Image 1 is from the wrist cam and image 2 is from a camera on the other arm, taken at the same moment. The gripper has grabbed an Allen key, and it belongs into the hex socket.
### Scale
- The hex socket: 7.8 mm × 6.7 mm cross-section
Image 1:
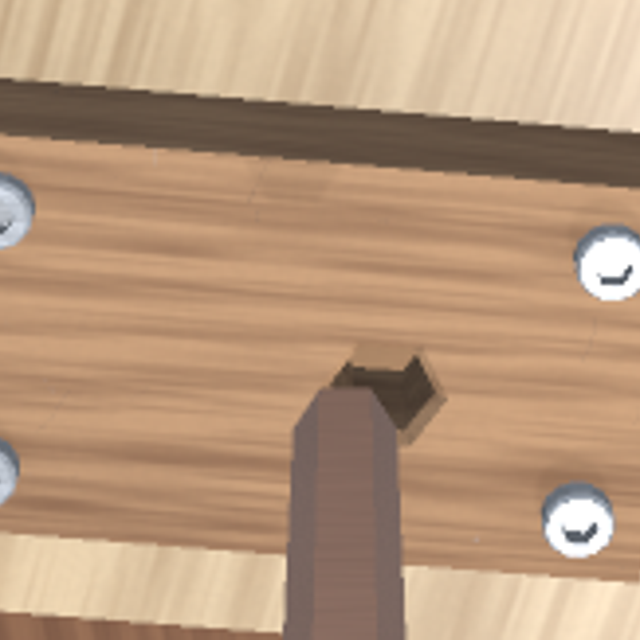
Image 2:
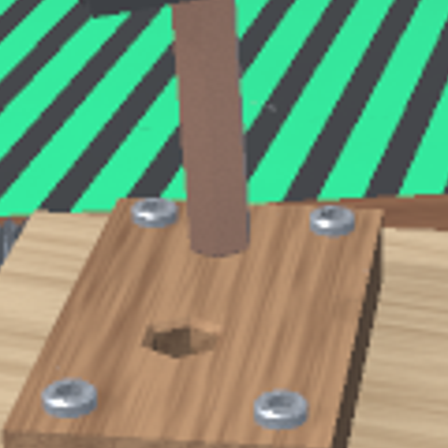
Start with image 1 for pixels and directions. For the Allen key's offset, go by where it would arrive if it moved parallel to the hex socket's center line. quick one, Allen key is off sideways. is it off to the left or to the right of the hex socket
to the left
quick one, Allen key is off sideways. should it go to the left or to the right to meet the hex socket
to the right
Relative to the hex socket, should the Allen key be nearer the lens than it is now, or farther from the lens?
Farther
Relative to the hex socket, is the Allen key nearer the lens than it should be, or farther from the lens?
Nearer
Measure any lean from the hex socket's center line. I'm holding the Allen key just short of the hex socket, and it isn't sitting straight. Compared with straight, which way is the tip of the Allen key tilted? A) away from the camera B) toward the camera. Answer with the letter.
B
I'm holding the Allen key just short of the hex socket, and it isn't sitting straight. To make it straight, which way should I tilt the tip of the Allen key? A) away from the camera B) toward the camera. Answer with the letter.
A
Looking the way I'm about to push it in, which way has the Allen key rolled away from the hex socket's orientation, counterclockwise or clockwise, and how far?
Counterclockwise, 5°.
